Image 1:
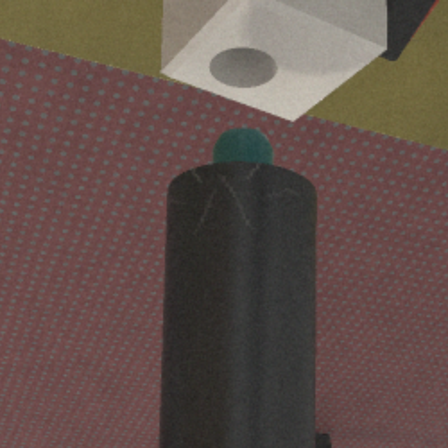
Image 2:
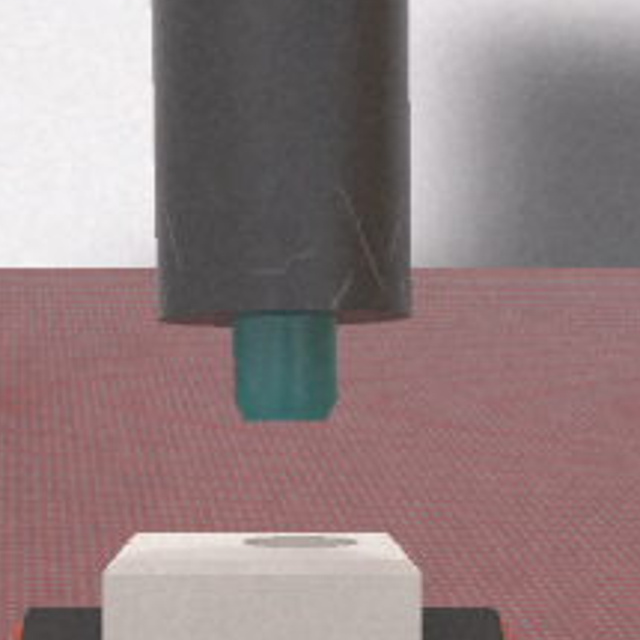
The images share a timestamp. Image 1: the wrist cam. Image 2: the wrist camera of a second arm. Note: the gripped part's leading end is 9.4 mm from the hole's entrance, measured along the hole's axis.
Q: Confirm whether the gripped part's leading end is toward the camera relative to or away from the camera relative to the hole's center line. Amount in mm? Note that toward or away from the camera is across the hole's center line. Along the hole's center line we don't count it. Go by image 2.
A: Away, 2 mm

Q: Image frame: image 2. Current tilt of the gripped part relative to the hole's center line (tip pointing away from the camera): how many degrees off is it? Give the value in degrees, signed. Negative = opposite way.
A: -2

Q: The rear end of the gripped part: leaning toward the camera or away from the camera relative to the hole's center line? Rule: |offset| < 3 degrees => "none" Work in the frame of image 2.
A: none

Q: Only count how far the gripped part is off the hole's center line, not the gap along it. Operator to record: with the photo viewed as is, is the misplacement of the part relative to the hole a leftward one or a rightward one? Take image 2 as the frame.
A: Leftward
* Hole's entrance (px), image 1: (243, 68)
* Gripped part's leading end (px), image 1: (243, 139)
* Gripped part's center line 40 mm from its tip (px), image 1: (237, 432)
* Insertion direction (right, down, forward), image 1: [0.01, -0.98, 0.19]
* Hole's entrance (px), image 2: (300, 541)
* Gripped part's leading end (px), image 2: (285, 421)
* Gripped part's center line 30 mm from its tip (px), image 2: (280, 32)
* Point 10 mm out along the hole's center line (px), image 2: (300, 413)
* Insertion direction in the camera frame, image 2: [0.00, 0.99, 0.10]
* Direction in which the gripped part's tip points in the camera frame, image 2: [0.01, 1.00, 0.07]
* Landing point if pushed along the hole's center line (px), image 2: (285, 539)
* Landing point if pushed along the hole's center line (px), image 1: (244, 76)
